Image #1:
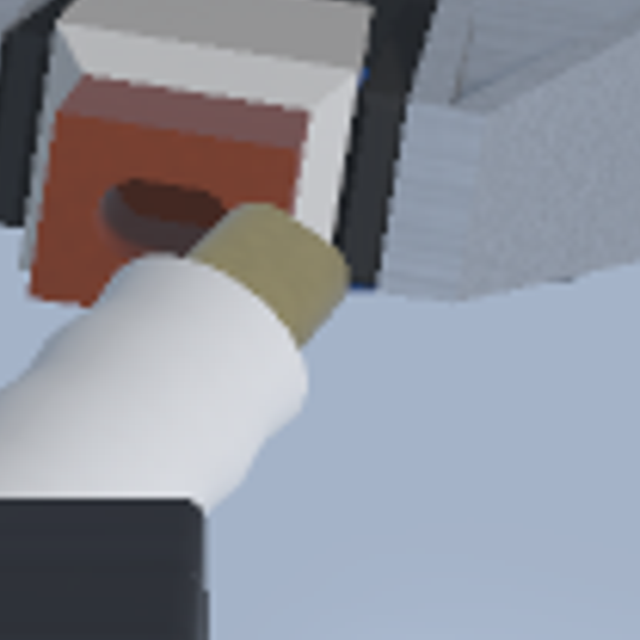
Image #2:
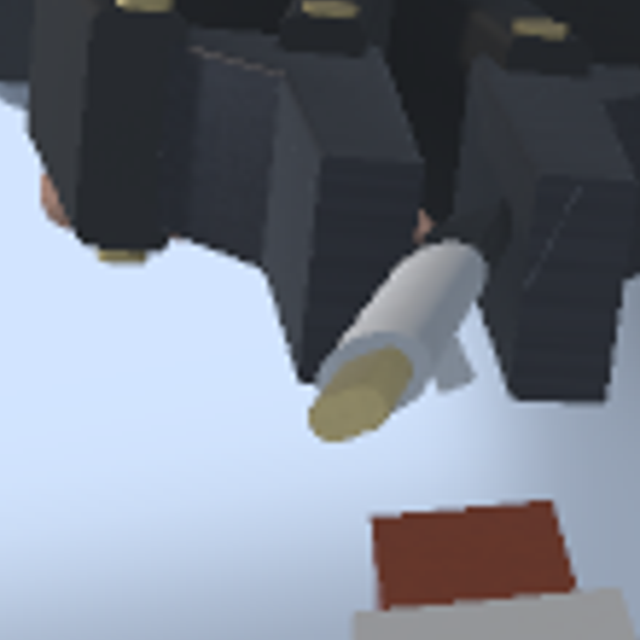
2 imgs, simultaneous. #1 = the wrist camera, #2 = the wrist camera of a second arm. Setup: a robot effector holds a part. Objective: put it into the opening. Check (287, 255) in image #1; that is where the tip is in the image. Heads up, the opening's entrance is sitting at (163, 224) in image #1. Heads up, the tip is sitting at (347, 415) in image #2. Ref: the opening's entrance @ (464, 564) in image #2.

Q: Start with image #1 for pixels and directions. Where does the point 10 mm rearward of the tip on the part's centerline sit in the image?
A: (160, 393)

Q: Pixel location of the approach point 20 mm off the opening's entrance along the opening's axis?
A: (91, 379)

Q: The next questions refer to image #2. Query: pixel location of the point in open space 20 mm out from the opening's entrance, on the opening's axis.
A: (422, 356)

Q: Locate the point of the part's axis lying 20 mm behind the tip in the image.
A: (419, 307)

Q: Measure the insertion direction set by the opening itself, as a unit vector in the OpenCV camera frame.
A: [0.10, 0.30, -0.95]

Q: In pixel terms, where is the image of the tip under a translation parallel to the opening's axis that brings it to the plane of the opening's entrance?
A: (363, 536)

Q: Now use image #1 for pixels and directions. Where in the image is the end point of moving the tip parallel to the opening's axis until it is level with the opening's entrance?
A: (306, 183)

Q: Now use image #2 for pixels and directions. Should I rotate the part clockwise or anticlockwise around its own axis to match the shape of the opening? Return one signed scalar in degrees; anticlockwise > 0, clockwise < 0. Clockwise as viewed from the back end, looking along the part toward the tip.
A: 23

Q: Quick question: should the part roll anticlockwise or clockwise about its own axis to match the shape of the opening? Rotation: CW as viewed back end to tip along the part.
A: Anticlockwise

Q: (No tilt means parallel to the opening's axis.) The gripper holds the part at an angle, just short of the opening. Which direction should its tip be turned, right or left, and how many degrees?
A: Right, 15 degrees

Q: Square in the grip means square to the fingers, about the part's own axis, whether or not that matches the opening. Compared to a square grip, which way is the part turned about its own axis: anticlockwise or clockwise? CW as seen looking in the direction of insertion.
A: Clockwise

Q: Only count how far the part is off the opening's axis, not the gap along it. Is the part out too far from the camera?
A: No

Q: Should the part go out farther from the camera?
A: Yes

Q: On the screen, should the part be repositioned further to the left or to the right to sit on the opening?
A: It should be repositioned further to the right.

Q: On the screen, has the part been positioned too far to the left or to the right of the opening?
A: It has been positioned too far to the left.

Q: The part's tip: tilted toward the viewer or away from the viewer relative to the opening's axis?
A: Toward

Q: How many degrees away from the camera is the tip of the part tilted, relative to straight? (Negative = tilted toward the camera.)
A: -15°
